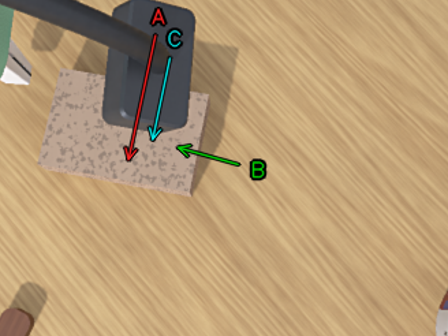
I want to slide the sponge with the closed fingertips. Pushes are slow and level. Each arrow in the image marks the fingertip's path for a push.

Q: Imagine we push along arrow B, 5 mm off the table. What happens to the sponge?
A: It slides along with almost no turn.
